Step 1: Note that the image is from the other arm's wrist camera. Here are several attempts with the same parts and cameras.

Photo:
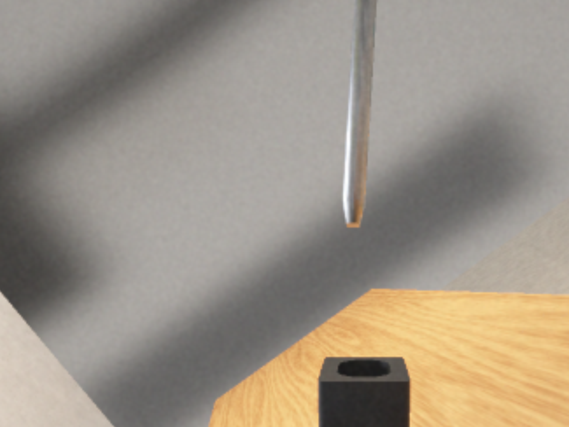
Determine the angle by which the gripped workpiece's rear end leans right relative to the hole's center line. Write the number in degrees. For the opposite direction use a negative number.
3.5

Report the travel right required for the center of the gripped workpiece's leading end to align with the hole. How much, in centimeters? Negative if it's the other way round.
0.22

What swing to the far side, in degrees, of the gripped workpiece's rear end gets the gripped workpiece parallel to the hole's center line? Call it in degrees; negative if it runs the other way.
-7.0

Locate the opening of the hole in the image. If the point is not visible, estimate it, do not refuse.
x=364, y=367

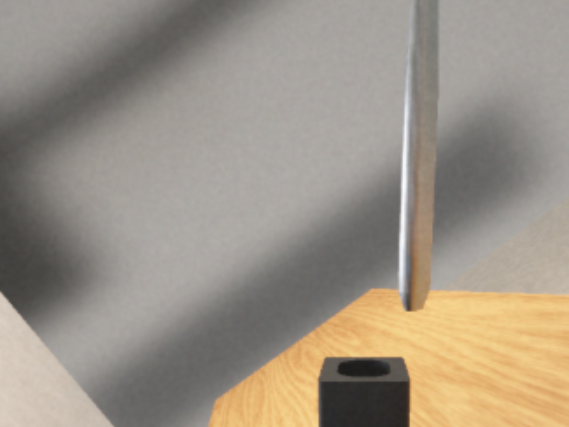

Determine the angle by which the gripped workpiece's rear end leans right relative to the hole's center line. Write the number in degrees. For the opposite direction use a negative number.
0.9

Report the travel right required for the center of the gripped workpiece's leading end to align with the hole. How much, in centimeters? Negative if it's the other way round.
-1.04

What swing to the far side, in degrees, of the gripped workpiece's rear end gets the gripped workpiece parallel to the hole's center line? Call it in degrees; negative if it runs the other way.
-0.1

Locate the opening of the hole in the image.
x=364, y=367

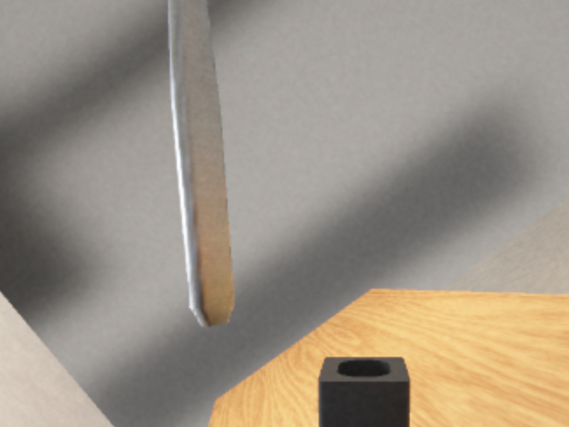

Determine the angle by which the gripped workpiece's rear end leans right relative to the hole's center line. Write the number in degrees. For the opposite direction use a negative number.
-1.2

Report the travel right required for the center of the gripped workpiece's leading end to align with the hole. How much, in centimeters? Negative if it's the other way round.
3.08

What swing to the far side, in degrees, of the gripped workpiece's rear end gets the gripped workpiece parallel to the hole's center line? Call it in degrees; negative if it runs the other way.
-0.3

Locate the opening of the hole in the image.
x=364, y=367

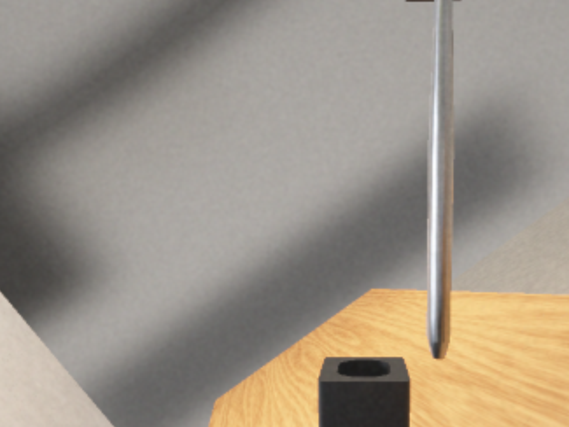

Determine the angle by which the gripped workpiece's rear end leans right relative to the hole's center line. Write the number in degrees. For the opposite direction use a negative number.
-1.0

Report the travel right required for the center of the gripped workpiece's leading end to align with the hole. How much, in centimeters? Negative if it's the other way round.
-1.55

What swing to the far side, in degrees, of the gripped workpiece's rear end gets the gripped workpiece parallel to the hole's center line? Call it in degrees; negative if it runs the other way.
1.0

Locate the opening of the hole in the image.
x=364, y=367

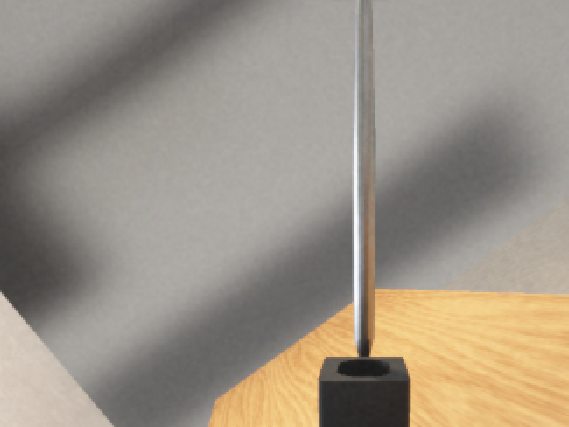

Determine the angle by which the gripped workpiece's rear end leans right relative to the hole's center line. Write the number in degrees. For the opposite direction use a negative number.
0.0

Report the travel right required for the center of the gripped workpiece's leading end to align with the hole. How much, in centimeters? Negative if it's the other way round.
0.00

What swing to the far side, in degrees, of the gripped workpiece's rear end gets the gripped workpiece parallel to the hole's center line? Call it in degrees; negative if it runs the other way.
0.0

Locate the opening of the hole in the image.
x=364, y=367

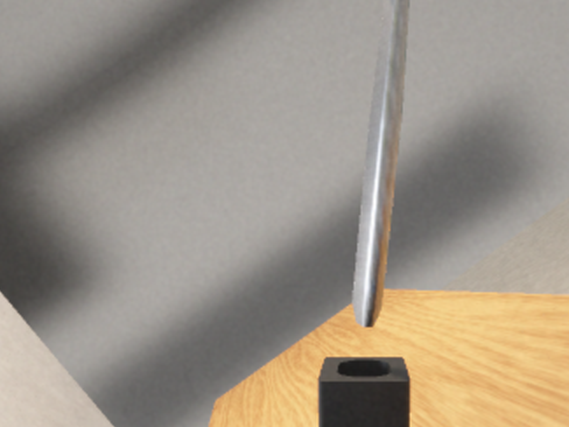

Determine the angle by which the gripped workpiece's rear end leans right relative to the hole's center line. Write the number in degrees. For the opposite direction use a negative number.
5.6

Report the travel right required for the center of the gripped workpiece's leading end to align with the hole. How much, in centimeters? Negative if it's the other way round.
-0.01

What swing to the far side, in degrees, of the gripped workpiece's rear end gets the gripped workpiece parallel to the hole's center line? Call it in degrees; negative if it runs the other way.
0.9

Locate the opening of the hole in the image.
x=364, y=367

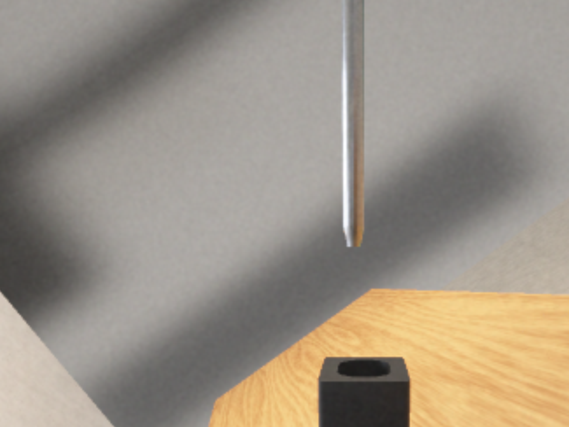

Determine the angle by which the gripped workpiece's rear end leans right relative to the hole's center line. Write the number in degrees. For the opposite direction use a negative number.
0.0

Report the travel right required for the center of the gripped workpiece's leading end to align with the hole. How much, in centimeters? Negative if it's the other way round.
0.20

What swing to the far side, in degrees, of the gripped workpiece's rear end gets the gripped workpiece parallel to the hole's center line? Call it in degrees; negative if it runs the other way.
-0.1

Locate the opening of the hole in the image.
x=364, y=367

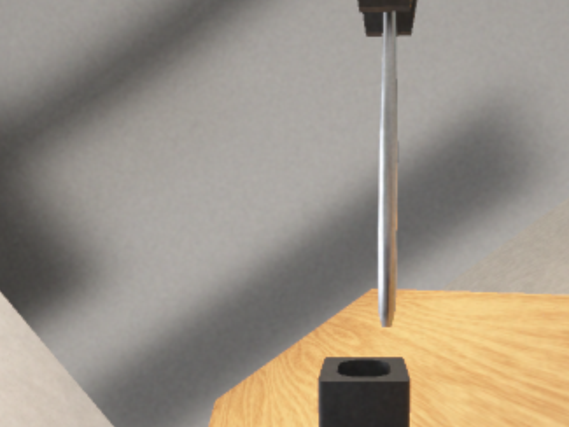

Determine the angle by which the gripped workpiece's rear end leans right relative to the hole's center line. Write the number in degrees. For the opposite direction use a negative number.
0.0

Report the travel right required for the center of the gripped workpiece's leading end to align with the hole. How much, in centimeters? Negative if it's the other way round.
-0.53

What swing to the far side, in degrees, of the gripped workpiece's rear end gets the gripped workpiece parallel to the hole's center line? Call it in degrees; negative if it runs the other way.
0.0

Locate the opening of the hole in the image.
x=364, y=367
